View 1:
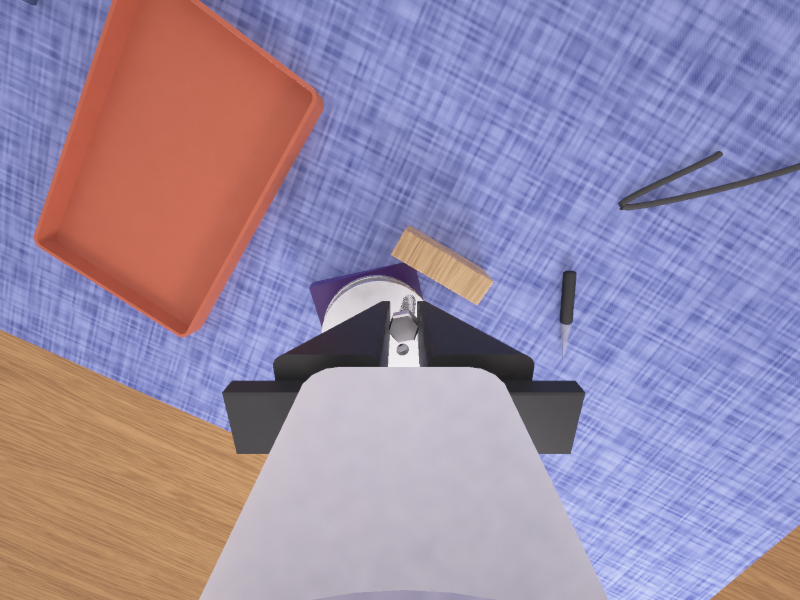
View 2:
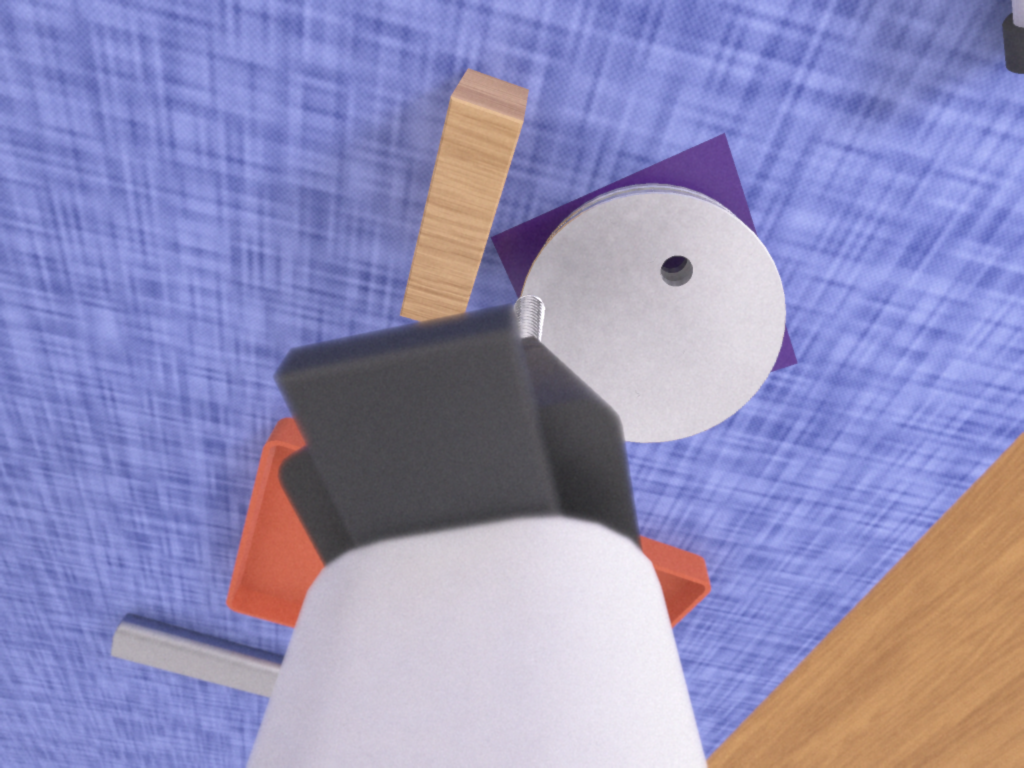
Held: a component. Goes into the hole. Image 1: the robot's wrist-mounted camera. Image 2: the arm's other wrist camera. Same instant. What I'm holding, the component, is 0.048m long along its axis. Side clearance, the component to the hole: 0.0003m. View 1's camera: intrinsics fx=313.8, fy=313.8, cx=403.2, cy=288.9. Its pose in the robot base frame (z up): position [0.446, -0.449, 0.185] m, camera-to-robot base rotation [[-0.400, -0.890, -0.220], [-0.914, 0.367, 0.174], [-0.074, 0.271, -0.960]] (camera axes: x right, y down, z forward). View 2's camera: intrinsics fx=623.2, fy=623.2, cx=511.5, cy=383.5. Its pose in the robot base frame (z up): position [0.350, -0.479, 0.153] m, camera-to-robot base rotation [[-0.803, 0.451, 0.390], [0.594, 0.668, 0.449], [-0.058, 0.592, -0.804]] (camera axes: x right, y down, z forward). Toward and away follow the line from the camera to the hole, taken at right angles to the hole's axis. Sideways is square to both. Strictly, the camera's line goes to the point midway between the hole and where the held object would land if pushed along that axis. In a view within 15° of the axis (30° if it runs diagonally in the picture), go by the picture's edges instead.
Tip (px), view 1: [409, 301]
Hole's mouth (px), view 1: [402, 349]
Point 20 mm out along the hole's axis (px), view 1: [408, 362]
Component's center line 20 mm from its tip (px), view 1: [407, 310]
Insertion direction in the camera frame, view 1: [-0.17, -0.21, 0.96]
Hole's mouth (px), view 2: [676, 271]
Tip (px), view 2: [529, 307]
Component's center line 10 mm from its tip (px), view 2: [525, 328]
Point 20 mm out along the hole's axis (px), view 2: [682, 289]
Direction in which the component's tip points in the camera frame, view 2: [0.11, -0.60, 0.79]
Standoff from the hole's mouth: 19 mm
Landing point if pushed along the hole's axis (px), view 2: [538, 289]
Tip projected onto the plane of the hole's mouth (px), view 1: [403, 293]
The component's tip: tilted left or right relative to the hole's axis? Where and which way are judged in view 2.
Left
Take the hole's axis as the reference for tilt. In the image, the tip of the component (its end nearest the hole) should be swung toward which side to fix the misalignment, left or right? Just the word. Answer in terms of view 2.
right
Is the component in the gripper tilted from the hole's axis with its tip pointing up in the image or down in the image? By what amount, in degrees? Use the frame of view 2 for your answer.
13.6° up
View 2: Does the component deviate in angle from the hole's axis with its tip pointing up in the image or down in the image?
Up
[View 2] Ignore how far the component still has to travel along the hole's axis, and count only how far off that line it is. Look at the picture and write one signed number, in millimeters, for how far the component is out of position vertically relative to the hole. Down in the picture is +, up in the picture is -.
+7 mm
